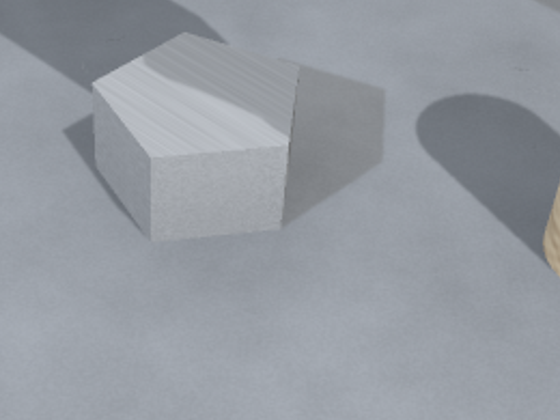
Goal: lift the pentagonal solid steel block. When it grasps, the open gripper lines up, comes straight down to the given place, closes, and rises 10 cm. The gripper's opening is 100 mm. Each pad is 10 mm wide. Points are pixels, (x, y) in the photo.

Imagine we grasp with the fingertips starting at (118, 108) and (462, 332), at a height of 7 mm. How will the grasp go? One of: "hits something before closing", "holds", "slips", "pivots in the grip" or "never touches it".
holds
